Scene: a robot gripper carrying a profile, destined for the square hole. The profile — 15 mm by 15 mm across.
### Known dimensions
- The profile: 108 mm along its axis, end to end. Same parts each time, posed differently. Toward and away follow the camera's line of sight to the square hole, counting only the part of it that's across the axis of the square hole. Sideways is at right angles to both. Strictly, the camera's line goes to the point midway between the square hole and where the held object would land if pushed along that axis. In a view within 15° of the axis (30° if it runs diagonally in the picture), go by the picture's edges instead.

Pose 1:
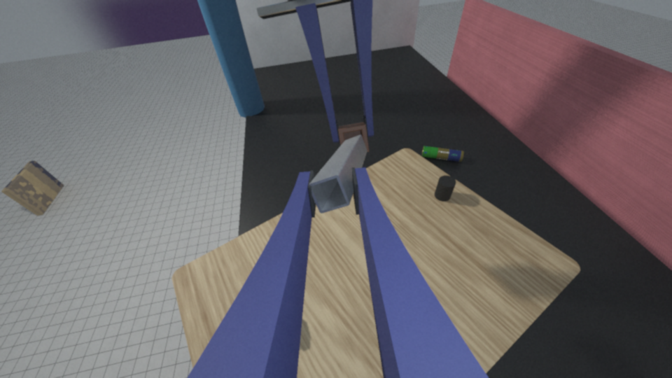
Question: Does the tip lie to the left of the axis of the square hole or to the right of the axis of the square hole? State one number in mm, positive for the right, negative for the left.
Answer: 0.0

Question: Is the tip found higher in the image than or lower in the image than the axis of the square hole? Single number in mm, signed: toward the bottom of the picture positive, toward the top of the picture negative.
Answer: 0.0

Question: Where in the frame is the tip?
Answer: (355, 146)

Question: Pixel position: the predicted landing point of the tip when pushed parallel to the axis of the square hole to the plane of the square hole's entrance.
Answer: (353, 140)

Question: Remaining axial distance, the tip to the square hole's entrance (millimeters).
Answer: Unclear when looking along the axis: roughly 10 to 36 mm. A side view would settle it.

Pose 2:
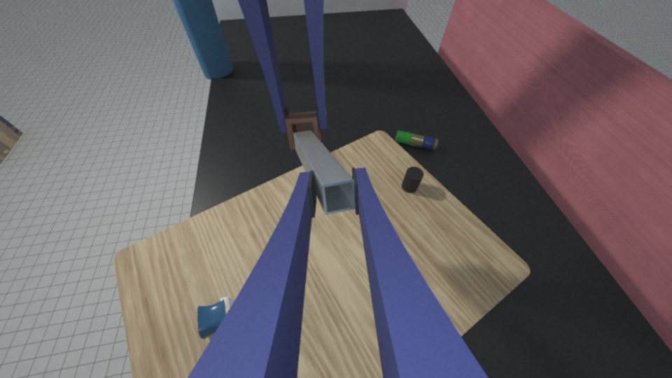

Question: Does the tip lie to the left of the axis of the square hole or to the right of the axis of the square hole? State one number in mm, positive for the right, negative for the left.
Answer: 2.1

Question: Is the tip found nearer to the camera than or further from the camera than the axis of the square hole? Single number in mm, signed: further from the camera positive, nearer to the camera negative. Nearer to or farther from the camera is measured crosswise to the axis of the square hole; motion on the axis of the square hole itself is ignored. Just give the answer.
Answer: 4.6

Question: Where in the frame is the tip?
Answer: (303, 140)

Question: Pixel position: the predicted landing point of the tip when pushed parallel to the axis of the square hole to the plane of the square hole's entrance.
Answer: (304, 140)

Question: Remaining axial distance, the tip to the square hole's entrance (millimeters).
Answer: Unclear from this far: roughly 0 to 10 mm. A closer look would help.

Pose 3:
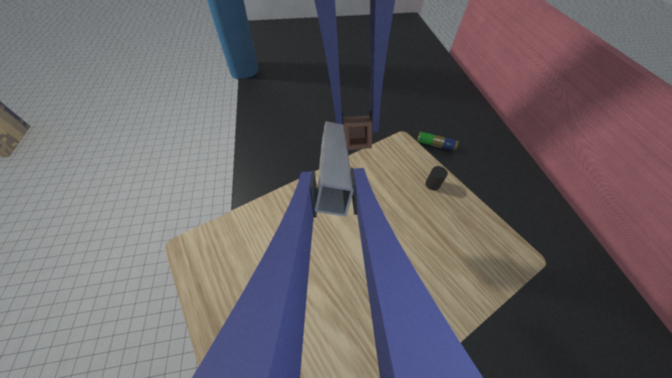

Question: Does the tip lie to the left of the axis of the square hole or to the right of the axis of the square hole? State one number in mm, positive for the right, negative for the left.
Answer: -20.8

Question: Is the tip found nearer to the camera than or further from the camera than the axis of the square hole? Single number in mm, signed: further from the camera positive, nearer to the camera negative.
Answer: -15.2

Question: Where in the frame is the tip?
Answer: (333, 132)

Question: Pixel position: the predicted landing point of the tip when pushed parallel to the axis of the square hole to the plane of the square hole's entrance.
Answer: (332, 124)

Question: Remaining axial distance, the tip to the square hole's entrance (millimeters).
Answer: Unclear from this far: roughly 8 to 34 mm. A closer look would help.

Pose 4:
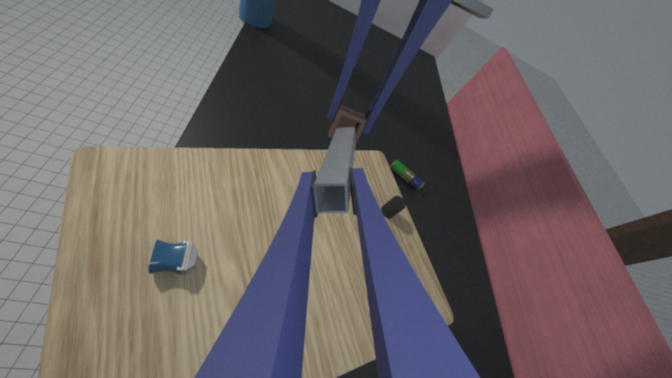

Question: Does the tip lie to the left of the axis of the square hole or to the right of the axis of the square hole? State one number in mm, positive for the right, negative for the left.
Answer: -0.9

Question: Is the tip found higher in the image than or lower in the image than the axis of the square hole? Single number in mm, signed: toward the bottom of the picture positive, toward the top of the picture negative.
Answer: 3.0

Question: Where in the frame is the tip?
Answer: (346, 136)

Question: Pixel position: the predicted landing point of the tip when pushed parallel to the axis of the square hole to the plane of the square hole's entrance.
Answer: (346, 132)

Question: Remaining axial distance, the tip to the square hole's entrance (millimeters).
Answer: Unclear when looking along the axis: roughly 0 to 21 mm. A side view would settle it.

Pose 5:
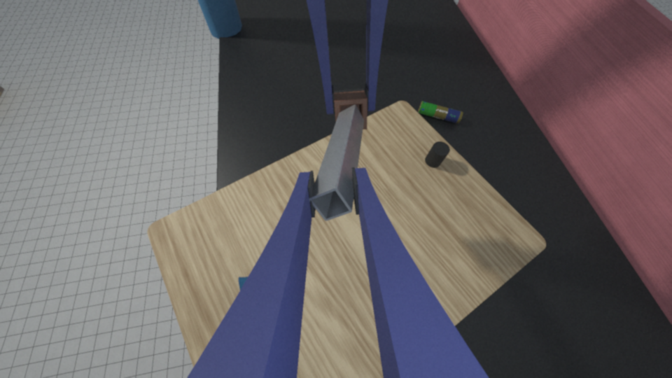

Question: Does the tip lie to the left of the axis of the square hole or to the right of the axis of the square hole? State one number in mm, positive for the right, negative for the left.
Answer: 0.0

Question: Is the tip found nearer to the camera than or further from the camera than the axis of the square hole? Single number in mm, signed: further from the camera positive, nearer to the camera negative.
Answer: 0.1

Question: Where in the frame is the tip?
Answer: (351, 117)

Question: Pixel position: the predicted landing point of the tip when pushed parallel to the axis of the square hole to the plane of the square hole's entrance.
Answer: (351, 115)

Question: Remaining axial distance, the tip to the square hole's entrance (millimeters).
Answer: 2.5 mm

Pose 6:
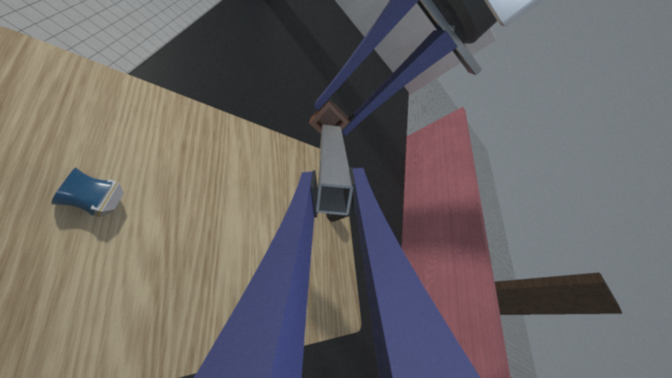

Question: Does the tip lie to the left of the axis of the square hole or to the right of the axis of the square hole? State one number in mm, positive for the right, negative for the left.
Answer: 0.7

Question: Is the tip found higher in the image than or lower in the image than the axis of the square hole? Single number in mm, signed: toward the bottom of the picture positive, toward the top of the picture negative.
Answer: 5.1

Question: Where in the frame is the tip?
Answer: (330, 134)

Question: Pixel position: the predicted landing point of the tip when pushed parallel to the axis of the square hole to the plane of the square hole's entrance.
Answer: (330, 129)

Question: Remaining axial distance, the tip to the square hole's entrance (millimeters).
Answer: Unclear when looking along the axis: roughly 3 to 28 mm. A side view would settle it.

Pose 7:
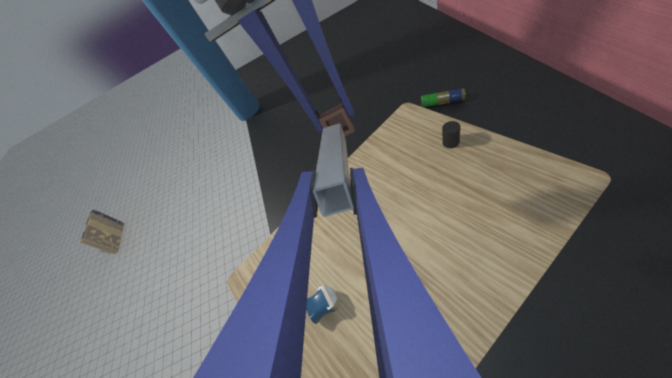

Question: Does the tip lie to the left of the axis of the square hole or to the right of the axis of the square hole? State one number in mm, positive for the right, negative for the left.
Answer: -2.5

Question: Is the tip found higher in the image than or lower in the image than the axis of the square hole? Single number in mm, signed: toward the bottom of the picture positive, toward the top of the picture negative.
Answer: -1.6

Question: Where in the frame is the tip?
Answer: (334, 134)

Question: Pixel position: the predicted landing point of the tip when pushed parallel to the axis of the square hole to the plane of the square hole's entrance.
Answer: (334, 124)

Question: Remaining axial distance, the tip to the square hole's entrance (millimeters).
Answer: Unclear when looking along the axis: roughly 19 to 45 mm. A side view would settle it.
